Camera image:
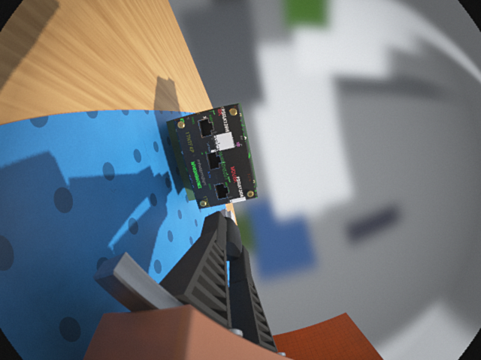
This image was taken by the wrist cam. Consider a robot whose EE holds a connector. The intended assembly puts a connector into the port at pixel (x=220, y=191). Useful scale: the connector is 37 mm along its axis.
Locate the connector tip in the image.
[225, 216]
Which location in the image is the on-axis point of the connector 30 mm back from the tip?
[227, 243]
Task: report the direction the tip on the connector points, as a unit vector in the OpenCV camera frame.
[-0.11, -0.34, 0.93]
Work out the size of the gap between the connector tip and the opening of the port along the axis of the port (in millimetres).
17.0 mm
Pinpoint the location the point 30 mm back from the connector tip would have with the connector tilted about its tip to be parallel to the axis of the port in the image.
[224, 242]
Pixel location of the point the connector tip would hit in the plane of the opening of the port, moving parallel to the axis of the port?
[226, 205]
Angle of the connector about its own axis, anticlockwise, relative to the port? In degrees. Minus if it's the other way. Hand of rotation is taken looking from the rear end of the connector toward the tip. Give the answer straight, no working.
16
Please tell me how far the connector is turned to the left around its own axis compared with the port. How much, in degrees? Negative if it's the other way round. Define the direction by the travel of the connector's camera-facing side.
16
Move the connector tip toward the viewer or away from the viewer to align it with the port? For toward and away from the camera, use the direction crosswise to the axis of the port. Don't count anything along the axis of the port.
toward
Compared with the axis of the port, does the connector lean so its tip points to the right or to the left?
left
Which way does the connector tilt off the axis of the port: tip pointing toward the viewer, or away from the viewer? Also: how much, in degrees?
toward, 1°
